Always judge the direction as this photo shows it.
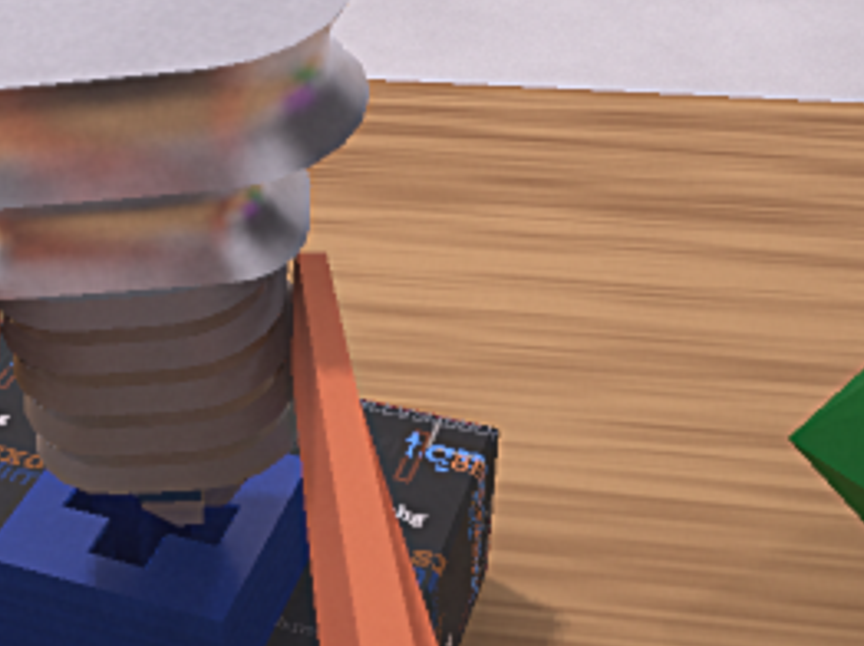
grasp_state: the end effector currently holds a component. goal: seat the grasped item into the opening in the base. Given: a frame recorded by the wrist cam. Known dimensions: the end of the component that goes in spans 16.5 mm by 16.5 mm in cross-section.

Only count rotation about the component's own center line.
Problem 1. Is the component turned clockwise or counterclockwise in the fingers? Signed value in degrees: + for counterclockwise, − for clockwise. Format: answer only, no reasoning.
-4
